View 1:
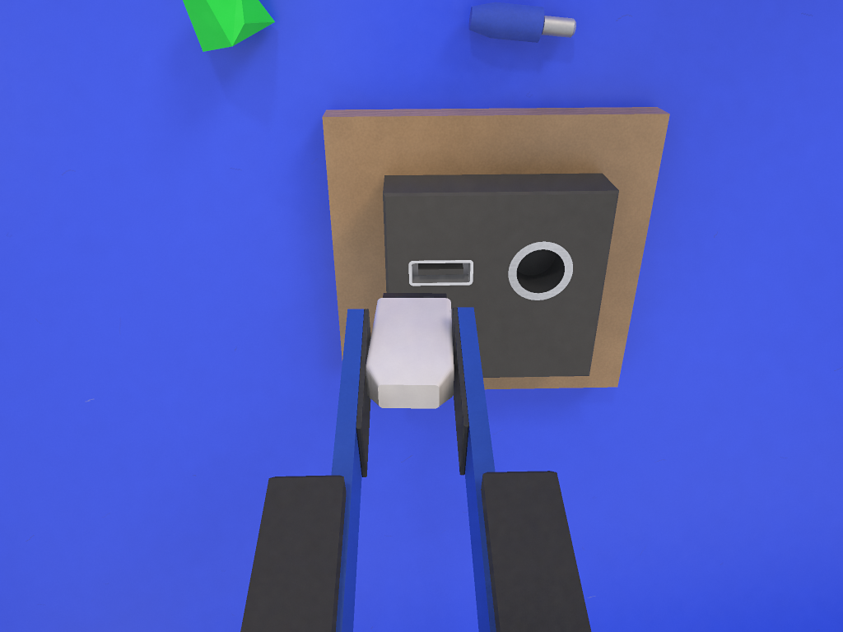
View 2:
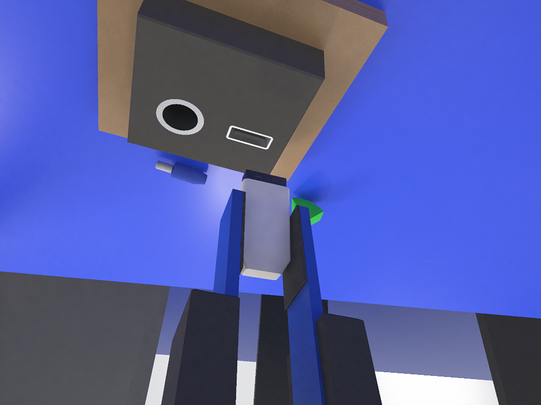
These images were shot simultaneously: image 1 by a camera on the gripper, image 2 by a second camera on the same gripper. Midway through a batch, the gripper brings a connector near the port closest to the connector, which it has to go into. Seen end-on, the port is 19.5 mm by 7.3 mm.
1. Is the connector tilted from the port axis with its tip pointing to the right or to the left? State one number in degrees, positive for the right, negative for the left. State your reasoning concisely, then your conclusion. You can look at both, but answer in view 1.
Tip at [415, 302]
30 mm back along its center line: [411, 356]
If it were straight, that would be at [416, 357]
The difference has a component of 5.1 px to the left
At about 3.84 px/mm, that's 5.1 / 3.84 = 1.3 mm
Its tail end leans asin(1.3 / 30) = 2° that way, so its tip points to the right
So: +2
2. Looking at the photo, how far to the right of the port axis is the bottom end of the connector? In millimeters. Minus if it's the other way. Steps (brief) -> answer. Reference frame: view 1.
Tip at [415, 302], port at [441, 273]
Gap along the axis ≈ 21.4 mm
Pushed straight in, it lands at [414, 272]
Its miss has a component of 26.8 px to the left
Scale that way ≈ 2.99 px/mm
Offset = 26.8 / 2.99 = 9.0 mm
So: -9.0
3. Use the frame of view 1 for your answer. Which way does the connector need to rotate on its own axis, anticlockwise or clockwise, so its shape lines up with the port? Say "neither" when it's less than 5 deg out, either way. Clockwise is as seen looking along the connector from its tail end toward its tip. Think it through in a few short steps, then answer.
Across its tip, its midline runs from [383, 302] to [446, 302]
Matched to the port, that would run from [383, 302] to [446, 302]
So it's rolled about 0°
So: neither
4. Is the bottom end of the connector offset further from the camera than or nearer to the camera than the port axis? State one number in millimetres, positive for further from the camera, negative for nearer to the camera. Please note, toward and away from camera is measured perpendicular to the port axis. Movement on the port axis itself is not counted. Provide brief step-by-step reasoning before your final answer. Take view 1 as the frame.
View 1: tip at [415, 302], port at [441, 273]
View 2: tip at [264, 177], port at [249, 137]
Let g be the gap along the axis, d the offset away from view 1's camera, and s the offset to the right in view 1
s ≈ -9.0 mm
In view 1 it looks 7.9 mm out along the axis: 0.43 g + 0.9 d + 0.05 s = 7.9
In view 2 it looks 17.0 mm out along the axis: 0.72 g - 0.69 d - 0.1 s = 17.0
Solving: g = 21.4 mm, d = -1.0 mm
So: -1.0
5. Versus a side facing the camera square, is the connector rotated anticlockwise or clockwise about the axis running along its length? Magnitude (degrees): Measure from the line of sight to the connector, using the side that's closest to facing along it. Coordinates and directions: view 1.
4 deg anticlockwise
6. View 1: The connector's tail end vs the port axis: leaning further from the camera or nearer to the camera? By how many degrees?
1 deg nearer
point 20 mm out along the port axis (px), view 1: [444, 301]
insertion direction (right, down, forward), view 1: [-0.02, -0.49, 0.87]
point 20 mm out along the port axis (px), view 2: [245, 169]
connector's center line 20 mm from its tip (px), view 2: [263, 214]
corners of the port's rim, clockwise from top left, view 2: [232, 126], [271, 138], [266, 148], [228, 137]
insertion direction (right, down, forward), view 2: [0.05, -0.82, 0.58]
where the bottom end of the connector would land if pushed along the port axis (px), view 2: [266, 143]
